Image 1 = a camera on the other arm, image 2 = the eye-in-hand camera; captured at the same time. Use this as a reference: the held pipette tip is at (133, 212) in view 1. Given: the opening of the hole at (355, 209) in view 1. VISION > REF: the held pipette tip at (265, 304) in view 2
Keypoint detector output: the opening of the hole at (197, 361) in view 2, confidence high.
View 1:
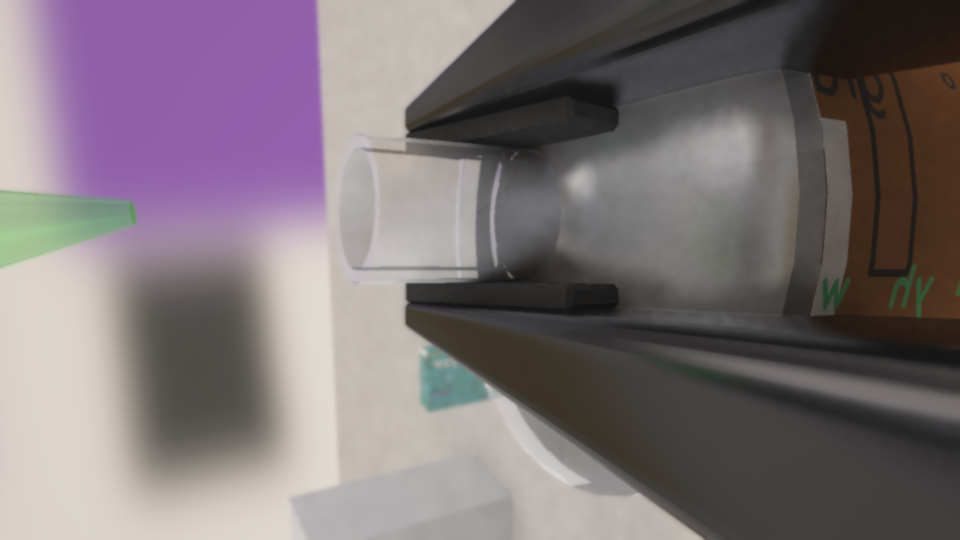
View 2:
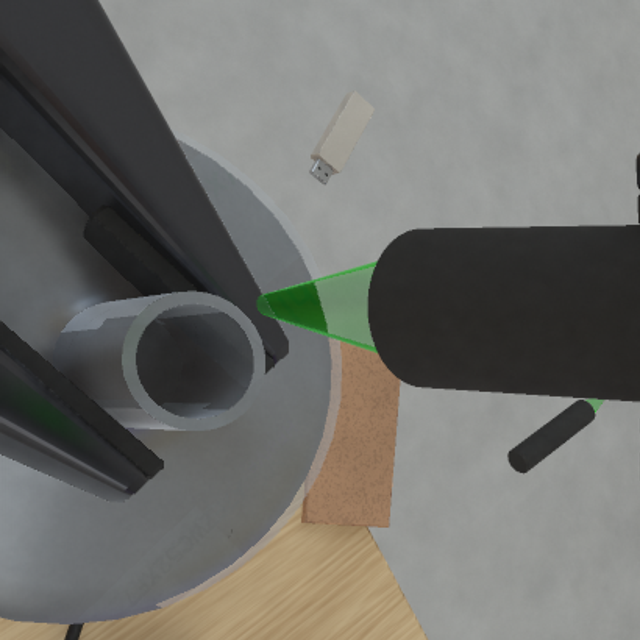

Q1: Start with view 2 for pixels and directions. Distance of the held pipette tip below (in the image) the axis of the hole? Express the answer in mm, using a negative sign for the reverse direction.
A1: -4.9
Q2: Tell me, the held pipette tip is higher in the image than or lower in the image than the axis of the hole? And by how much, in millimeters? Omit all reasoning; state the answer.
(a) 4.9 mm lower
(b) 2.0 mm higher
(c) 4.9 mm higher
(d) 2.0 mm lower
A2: c
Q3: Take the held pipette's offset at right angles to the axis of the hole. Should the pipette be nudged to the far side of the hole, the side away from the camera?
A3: Yes
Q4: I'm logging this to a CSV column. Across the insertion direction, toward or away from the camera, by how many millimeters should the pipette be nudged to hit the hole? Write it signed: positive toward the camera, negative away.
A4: -1.8
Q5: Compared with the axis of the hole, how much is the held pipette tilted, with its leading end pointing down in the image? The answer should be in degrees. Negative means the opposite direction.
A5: -5
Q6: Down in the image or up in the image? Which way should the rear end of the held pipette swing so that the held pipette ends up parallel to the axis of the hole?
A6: up
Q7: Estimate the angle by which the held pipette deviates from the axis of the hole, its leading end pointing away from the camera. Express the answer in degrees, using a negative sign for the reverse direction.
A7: -14
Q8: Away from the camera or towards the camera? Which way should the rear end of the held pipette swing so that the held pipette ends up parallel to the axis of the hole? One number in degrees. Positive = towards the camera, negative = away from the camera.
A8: 14
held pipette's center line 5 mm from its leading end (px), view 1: (62, 220)
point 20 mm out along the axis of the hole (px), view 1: (124, 199)
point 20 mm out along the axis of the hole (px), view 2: (294, 357)
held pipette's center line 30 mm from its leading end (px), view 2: (536, 311)
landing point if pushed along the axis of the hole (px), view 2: (173, 314)
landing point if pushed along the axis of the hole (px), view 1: (371, 220)
